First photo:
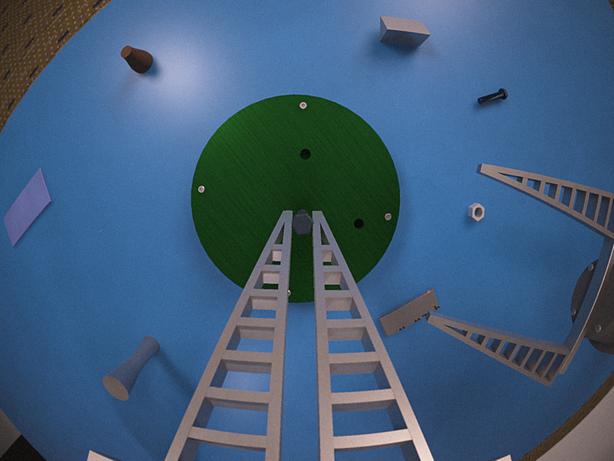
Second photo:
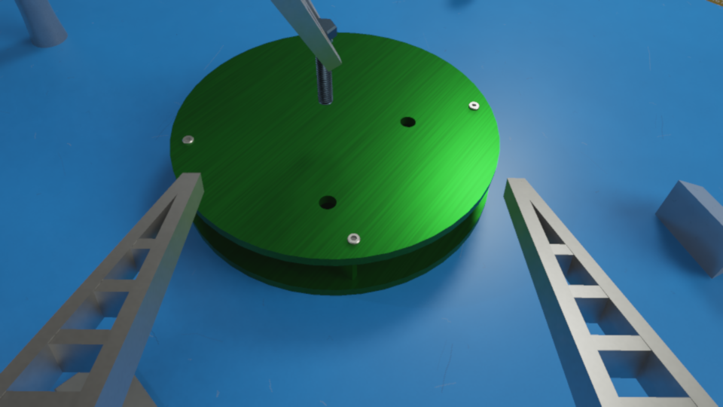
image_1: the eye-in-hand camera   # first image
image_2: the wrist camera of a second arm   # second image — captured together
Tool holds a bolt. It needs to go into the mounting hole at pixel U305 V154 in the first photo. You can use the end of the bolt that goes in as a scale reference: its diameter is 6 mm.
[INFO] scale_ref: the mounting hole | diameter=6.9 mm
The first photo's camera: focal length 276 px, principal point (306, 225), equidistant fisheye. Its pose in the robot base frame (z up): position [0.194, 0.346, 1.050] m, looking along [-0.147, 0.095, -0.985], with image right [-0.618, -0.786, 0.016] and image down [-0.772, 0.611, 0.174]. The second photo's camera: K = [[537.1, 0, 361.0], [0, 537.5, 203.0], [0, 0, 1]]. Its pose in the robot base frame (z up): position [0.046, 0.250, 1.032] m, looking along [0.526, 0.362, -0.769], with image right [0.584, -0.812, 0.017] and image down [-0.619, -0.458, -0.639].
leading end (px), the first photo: (302, 214)
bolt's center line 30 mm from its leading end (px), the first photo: (302, 223)
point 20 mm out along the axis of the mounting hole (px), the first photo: (305, 151)
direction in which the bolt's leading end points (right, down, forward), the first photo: [-0.01, -0.18, 0.98]
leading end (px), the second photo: (325, 100)
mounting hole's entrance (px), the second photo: (407, 121)
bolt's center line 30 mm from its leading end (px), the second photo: (322, 34)
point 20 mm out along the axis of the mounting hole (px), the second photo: (412, 85)
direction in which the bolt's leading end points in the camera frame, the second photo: [-0.01, 0.64, 0.77]
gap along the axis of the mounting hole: 18 mm
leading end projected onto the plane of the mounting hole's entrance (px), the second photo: (327, 133)
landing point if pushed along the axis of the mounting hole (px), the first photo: (302, 210)
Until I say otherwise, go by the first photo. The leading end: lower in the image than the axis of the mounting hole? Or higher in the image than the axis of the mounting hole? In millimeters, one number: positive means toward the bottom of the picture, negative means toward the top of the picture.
+36
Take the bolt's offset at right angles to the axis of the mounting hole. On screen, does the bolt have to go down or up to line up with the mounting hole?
Up
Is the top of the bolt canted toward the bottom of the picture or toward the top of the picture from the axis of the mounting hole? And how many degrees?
0°
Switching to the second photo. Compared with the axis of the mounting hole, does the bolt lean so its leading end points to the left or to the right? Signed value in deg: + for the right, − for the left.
0
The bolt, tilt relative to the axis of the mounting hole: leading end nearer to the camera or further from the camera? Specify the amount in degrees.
0°
